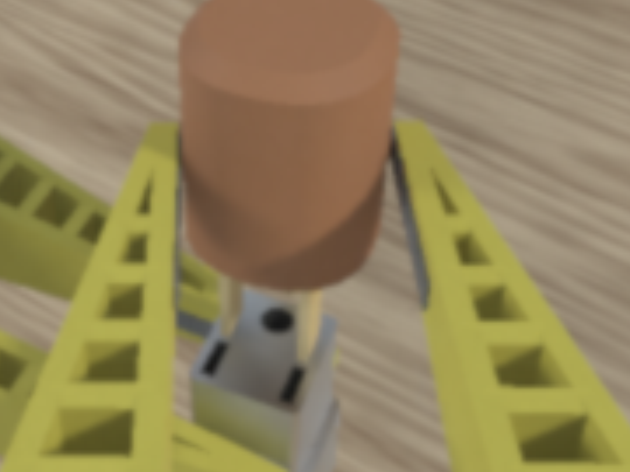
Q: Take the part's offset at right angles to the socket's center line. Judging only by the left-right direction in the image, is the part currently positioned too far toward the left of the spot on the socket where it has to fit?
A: No
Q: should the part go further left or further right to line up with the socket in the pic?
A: further left
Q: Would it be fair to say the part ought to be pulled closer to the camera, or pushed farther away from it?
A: pulled
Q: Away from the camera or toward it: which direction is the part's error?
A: Away from the camera.
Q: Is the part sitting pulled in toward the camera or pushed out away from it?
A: Pushed out away from the camera, 6.3 mm.
